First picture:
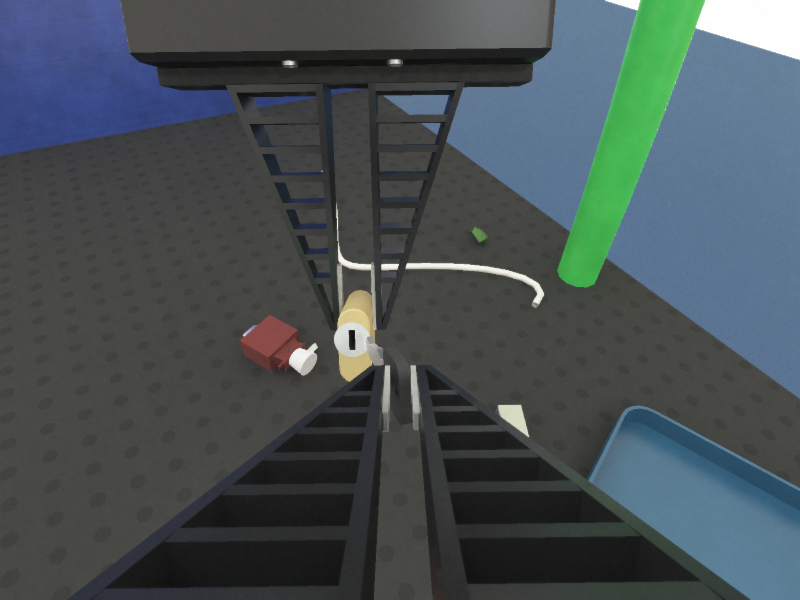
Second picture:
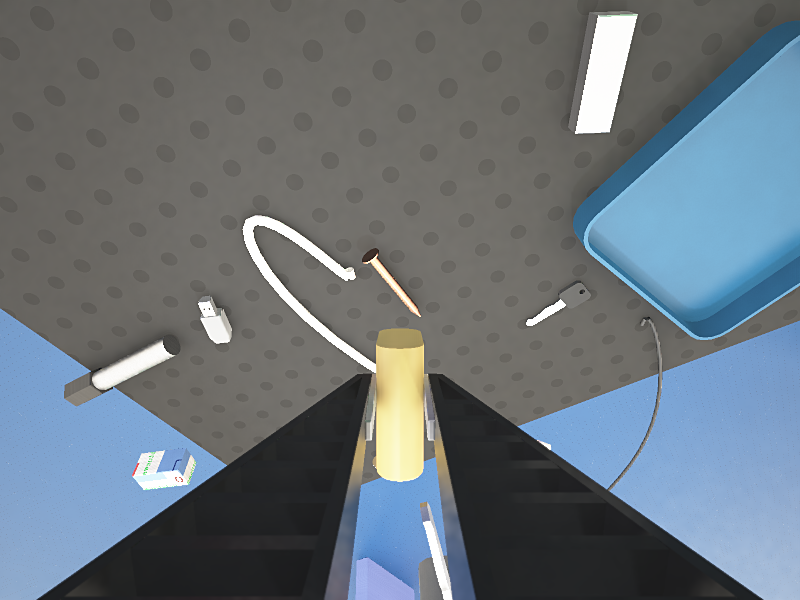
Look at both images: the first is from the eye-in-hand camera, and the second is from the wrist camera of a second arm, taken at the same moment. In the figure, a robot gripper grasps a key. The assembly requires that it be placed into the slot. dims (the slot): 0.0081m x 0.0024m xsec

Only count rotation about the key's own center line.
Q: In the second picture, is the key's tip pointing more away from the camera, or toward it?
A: Toward
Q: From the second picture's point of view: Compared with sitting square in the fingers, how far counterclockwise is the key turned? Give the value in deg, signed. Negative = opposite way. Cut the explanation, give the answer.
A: -3
